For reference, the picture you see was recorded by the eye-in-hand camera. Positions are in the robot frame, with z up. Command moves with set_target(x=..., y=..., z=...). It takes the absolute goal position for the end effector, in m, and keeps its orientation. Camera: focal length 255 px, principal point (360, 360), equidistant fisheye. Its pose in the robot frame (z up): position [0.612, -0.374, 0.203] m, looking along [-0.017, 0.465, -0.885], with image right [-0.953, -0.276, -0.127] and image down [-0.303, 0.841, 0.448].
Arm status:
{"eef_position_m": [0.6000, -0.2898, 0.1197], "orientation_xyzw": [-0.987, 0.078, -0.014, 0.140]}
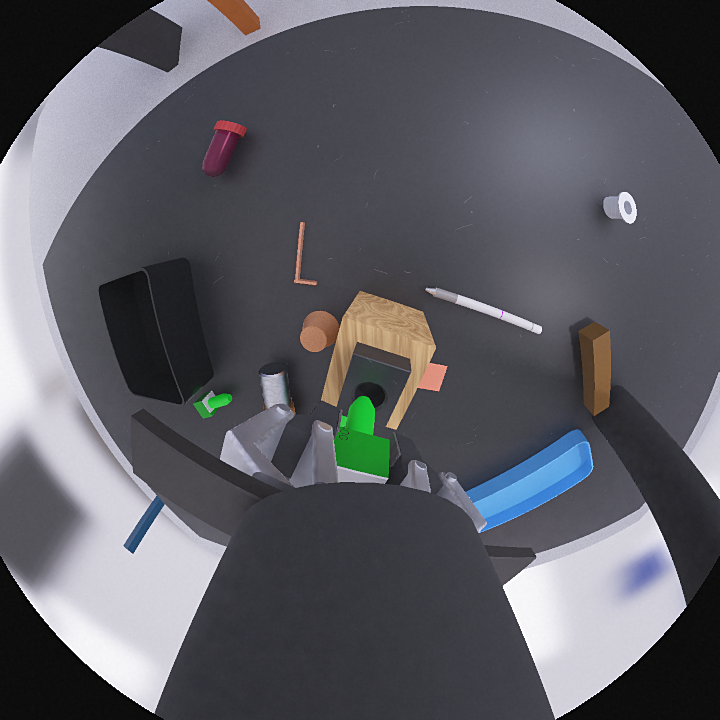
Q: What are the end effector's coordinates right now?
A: [0.6000, -0.2898, 0.1197]
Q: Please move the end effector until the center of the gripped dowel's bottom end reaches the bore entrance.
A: set_target(x=0.5975, y=-0.2914, z=0.1166)
